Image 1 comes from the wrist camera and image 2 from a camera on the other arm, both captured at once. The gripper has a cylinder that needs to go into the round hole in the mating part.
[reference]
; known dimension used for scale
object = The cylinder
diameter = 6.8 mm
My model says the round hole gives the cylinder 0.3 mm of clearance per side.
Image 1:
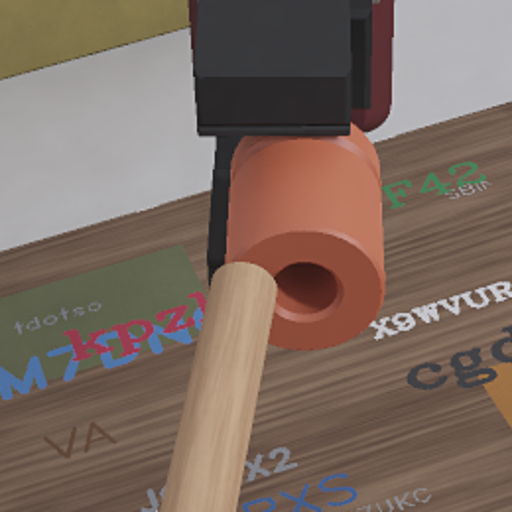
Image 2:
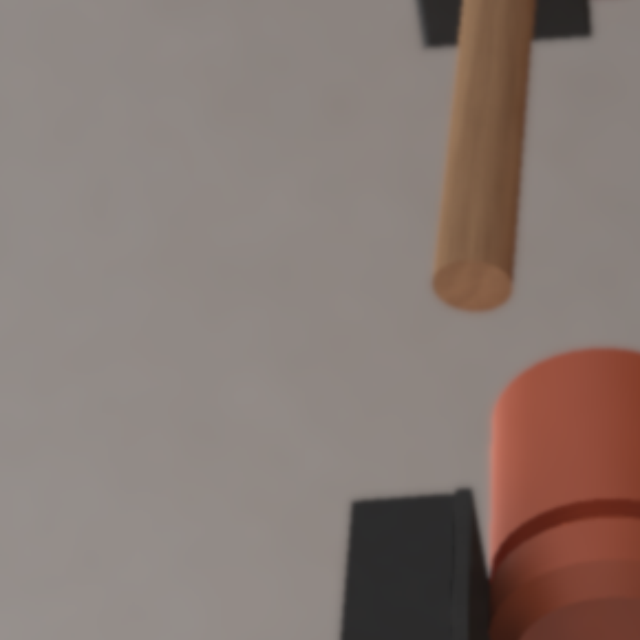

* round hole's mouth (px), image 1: (304, 292)
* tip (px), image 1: (244, 286)
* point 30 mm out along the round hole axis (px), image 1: (303, 489)
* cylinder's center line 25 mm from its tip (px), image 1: (205, 473)
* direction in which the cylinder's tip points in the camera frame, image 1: [0.11, -0.78, 0.62]
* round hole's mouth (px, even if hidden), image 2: (600, 420)
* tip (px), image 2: (472, 286)
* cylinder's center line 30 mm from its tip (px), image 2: (495, 44)
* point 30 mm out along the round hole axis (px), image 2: (591, 189)
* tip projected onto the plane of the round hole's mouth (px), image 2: (470, 379)
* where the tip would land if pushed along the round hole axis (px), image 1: (247, 219)

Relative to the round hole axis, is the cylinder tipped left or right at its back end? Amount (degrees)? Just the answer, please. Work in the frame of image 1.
left, 6 deg

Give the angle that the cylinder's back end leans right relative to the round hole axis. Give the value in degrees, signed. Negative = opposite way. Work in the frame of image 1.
-6

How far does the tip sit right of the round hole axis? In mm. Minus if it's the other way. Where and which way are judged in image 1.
-6.4

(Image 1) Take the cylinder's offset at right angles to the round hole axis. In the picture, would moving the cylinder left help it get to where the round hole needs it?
No

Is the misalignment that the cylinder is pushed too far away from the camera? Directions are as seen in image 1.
No

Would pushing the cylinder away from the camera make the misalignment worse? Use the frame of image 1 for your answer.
No

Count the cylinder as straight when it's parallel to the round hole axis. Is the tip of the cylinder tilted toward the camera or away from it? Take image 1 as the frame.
toward

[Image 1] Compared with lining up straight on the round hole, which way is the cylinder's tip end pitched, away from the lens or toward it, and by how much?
Toward the lens, 4°
